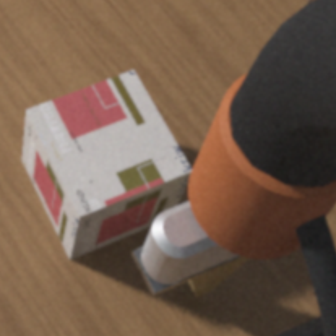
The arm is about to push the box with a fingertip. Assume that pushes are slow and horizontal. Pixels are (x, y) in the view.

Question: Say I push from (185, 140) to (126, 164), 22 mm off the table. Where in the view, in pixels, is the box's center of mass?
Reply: (101, 165)

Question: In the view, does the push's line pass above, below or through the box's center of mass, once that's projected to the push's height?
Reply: Through it

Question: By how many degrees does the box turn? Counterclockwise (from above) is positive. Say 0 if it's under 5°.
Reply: 0
